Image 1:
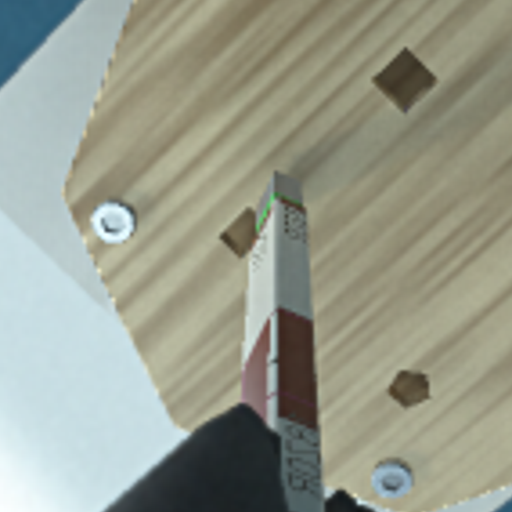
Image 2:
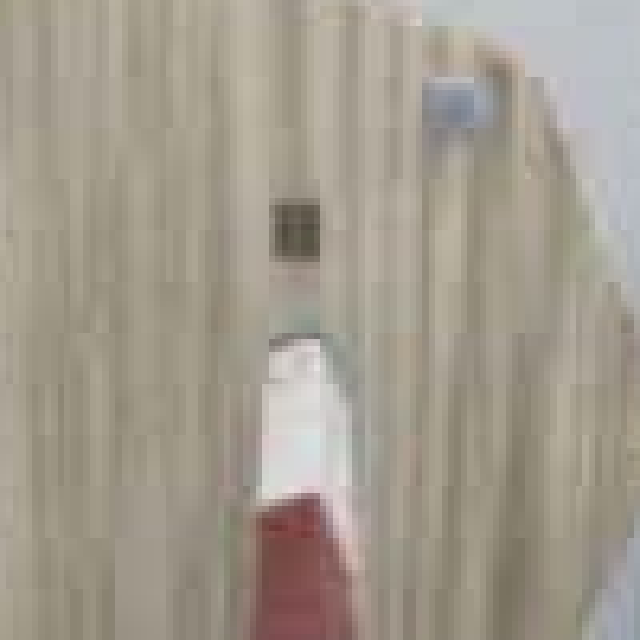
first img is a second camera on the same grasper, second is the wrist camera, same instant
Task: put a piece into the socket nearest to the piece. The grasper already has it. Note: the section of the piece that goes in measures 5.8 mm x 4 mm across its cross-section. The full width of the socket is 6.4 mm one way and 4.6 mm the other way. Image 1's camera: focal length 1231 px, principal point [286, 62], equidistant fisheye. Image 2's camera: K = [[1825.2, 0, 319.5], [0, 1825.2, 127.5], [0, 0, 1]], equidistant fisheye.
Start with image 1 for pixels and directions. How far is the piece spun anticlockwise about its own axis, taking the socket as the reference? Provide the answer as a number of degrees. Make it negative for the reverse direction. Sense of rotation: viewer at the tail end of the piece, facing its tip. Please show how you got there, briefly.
Across its tip, its midline runs from [265, 187] to [292, 199]
Matched to the socket, that would run from [268, 183] to [289, 203]
So it's rolled about 20° anticlockwise
Final answer: 20
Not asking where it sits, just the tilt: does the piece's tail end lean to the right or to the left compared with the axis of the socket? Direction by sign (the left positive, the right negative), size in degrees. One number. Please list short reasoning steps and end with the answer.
Tip at [279, 193]
50 mm back along its center line: [278, 355]
If it were straight, that would be at [237, 349]
The difference has a component of 40.7 px to the right
At about 10.25 px/mm, that's 40.7 / 10.25 = 4.0 mm
Its tail end leans asin(4.0 / 50) = 5° that way, so its tip points to the left
Final answer: -5
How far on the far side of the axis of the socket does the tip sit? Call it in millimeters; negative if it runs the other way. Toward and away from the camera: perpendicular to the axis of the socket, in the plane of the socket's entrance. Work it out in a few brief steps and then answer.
Image 1: tip at [279, 193], socket at [245, 232]
Image 2: tip at [309, 323], socket at [298, 236]
Let g be the gap along the axis, d the offset away from image 1's camera, and s the offset to the right in image 1
s ≈ 2.9 mm
In image 1 it looks -6.5 mm out along the axis: 0.35 g + 0.94 d - 0.02 s = -6.5
In image 2 it looks 8.0 mm out along the axis: 0.23 g - 0.94 d + 0.25 s = 8.0
Solving: g = 1.4 mm, d = -7.4 mm
Final answer: -7.4
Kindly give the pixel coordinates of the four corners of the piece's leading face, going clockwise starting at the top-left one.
[274, 169], [301, 181], [283, 217], [257, 206]
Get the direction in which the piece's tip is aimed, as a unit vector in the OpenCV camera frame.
[0.00, -0.21, 0.98]
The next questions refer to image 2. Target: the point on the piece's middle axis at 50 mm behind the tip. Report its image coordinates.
[307, 561]
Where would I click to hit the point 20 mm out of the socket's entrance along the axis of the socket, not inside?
[312, 291]
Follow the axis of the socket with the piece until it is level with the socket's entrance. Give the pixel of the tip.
[308, 318]
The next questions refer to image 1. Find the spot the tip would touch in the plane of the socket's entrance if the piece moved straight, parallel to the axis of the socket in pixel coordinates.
[279, 190]
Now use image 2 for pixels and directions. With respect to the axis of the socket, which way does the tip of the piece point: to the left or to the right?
Right
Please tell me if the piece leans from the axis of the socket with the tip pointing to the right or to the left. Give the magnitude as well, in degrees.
Right, 4 deg
